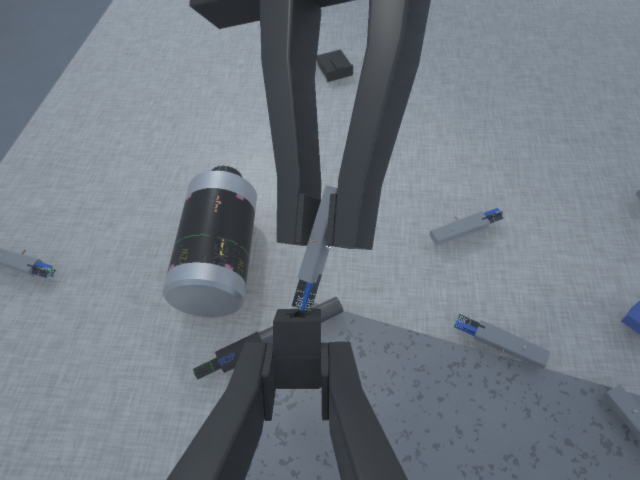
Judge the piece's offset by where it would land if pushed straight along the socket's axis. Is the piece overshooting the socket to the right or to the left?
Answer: right
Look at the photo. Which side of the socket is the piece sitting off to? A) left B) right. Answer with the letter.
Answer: B
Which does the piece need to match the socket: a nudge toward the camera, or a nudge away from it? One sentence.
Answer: It needs a nudge toward the camera.
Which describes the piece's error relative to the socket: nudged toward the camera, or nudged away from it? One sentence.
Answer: It's nudged away from the camera.
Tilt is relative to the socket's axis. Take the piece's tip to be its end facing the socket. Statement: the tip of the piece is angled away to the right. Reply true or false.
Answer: false
